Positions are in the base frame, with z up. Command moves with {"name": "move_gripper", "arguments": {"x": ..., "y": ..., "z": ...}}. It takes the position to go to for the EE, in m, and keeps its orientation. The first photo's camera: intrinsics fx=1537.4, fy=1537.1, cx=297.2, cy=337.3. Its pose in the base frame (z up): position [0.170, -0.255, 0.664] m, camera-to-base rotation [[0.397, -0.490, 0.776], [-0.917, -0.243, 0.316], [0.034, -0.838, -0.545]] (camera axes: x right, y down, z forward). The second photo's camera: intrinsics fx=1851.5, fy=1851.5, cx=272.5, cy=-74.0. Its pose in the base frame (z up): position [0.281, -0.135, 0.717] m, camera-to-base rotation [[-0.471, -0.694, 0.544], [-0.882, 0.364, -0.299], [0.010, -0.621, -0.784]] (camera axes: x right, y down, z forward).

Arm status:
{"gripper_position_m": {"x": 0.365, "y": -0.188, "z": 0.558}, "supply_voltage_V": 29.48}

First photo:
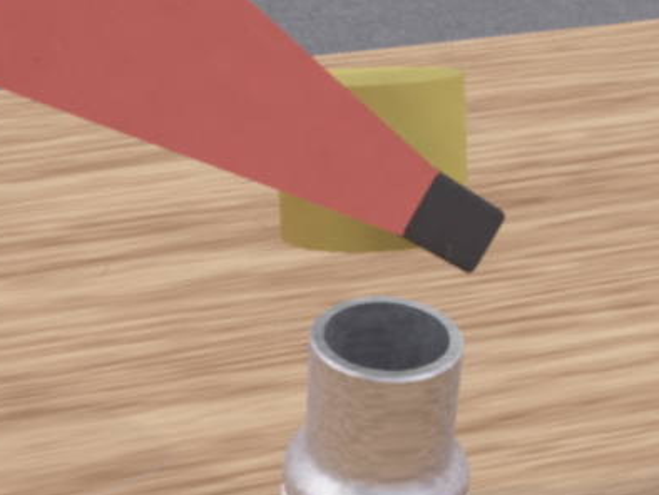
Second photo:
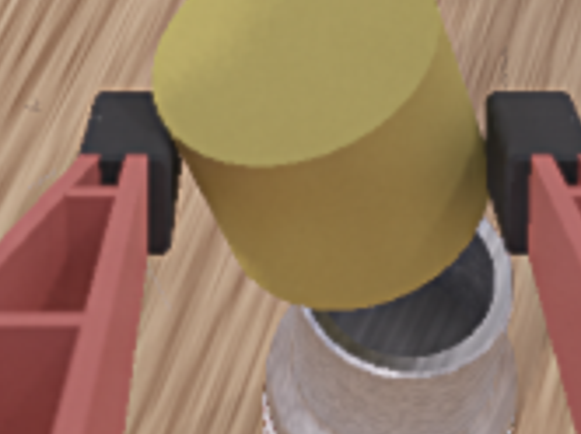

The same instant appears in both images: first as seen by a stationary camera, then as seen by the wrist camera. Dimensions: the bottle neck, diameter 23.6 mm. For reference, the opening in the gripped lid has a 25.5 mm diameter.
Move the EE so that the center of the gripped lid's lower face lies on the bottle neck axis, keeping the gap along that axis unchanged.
{"name": "move_gripper", "arguments": {"x": 0.361, "y": -0.192, "z": 0.558}}
